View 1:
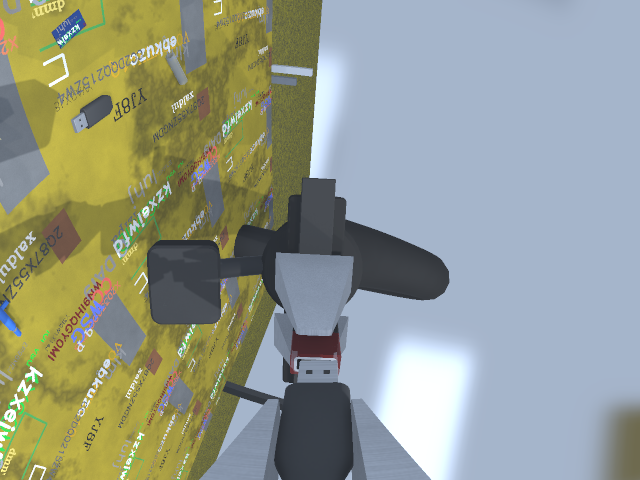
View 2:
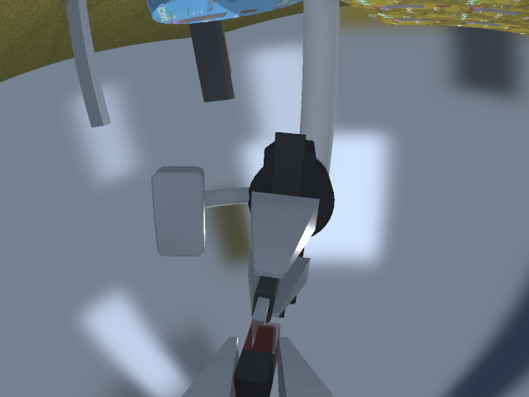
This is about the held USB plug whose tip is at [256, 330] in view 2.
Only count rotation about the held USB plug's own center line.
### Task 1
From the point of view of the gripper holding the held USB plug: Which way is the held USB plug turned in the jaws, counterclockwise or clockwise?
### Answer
Counterclockwise
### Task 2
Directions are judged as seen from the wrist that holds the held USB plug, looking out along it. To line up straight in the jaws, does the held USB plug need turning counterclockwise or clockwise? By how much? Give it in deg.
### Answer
Clockwise, 3.2°
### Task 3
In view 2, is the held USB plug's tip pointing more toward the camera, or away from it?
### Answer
Toward
